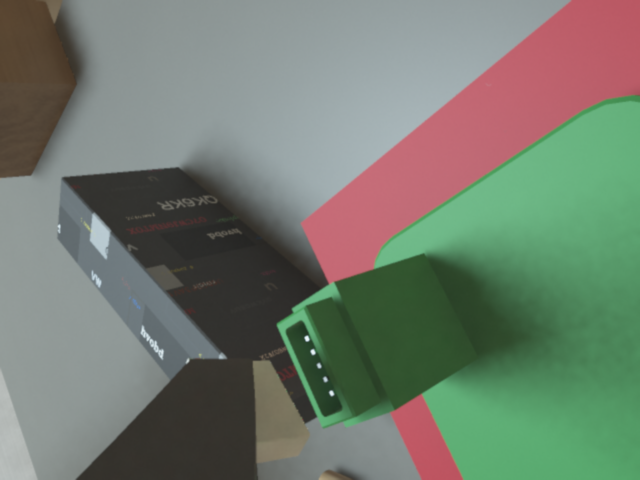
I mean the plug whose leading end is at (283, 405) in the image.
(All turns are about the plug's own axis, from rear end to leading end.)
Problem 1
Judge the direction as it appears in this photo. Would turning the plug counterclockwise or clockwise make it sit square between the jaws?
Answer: Counterclockwise
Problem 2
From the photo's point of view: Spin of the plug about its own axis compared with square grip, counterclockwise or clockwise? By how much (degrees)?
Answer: Clockwise, 22°
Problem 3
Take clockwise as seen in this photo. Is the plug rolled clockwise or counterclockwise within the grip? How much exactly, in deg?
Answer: Clockwise, 22°
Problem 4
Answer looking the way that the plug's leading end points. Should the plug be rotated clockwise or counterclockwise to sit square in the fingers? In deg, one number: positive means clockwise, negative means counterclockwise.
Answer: -22
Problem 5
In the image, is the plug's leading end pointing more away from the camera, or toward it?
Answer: Away
